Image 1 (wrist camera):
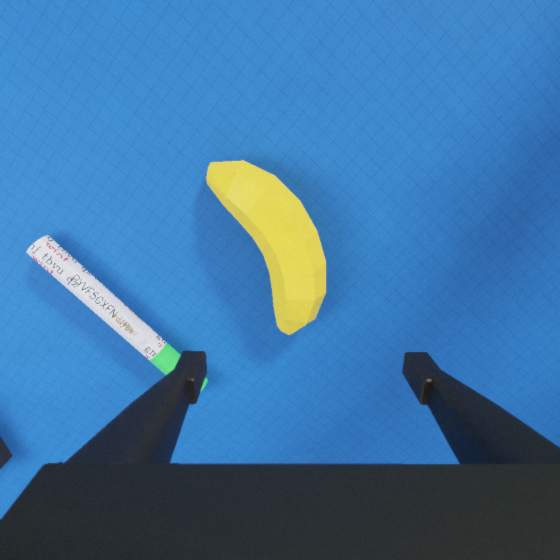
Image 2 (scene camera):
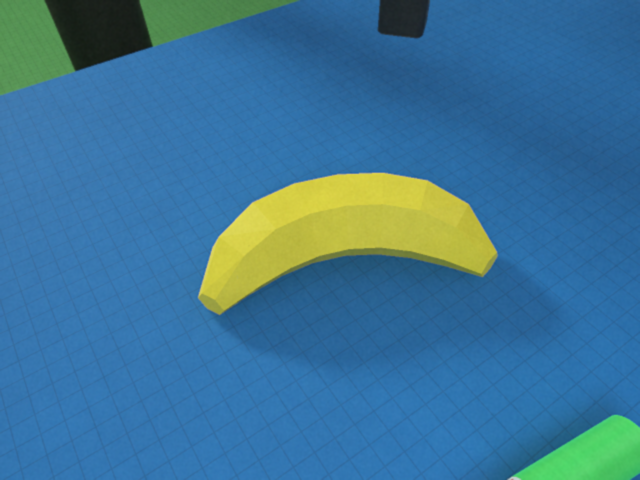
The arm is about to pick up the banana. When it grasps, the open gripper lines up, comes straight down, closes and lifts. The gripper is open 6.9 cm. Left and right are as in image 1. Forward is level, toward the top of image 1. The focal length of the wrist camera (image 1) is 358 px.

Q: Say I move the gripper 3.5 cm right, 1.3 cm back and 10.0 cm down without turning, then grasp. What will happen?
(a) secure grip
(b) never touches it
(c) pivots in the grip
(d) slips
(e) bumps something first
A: e

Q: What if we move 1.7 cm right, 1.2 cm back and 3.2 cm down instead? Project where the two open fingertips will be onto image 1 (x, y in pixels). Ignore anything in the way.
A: [260, 346] and [414, 347]

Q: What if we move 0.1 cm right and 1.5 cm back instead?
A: [211, 399] and [399, 399]

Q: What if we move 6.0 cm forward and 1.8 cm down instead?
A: [205, 182] and [404, 184]

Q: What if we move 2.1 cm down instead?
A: [216, 334] and [385, 335]
